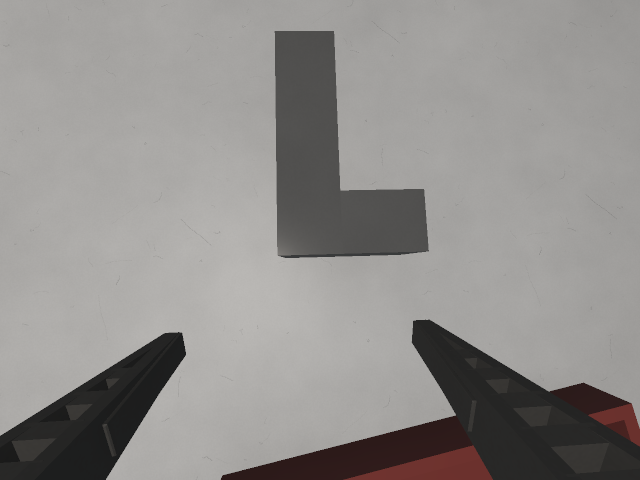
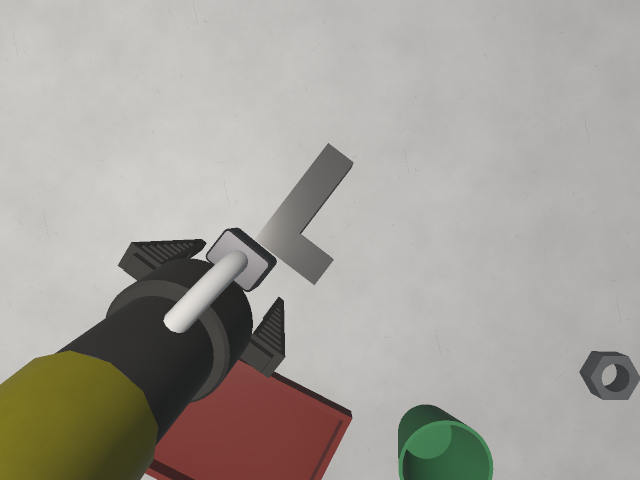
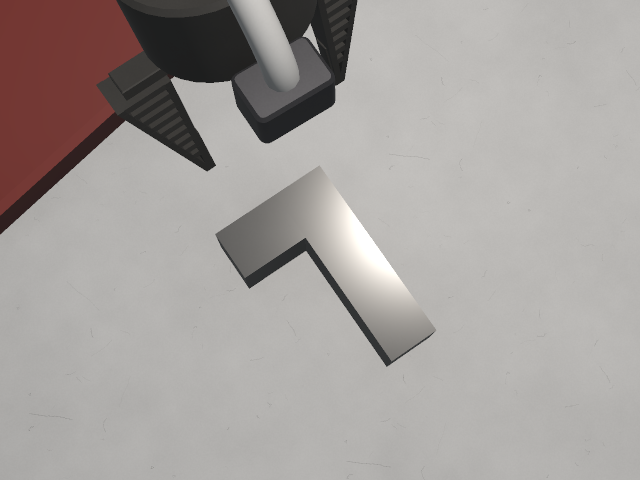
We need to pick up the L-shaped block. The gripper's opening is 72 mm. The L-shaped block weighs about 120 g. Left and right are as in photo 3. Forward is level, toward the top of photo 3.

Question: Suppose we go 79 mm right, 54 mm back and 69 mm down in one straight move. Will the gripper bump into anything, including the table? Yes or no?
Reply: Yes
